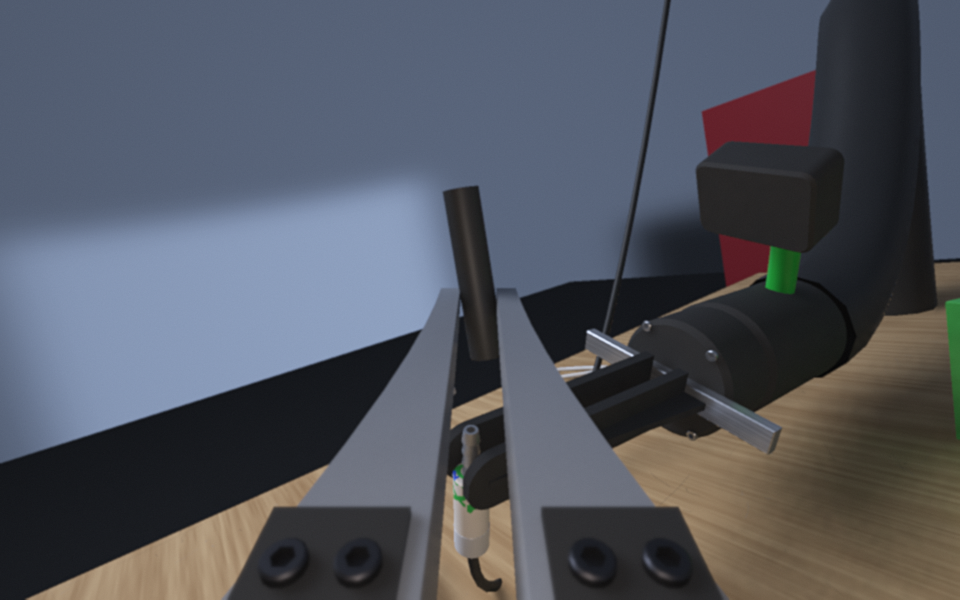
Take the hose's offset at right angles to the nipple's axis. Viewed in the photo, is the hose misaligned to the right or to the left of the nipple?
Right
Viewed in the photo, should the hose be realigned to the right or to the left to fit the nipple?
Left
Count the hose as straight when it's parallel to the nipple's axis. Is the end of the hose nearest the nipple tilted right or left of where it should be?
right
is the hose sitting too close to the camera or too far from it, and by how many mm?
too close to the camera, 1.0 mm
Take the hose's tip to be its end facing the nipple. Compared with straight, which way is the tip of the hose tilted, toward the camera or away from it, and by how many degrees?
Toward the camera, 14°
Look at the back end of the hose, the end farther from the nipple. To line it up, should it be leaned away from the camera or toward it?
Toward it
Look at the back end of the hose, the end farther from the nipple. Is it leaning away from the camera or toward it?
Away
